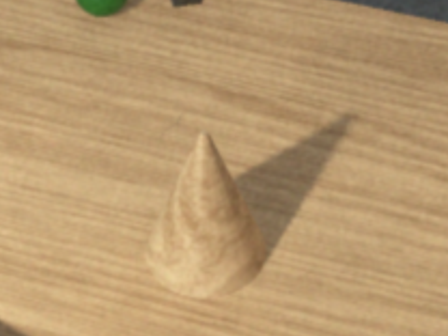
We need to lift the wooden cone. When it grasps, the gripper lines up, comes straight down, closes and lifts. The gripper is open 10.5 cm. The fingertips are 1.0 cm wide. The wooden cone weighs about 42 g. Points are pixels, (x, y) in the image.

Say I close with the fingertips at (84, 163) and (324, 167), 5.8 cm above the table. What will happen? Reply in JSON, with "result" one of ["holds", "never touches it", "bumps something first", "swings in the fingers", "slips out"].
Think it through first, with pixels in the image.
Way in: clear.
The fingers overlap it by 2.0 cm from their tips.
Width at the pads: 1.6 cm
Once gripped, the pads press on it about 20° from head-on.
Weight: about 42 g
Center of mass: (205, 221), 0.0 cm horizontally from the middle of where it's gripped
The pads can hold that.
Answer: {"result": "holds"}
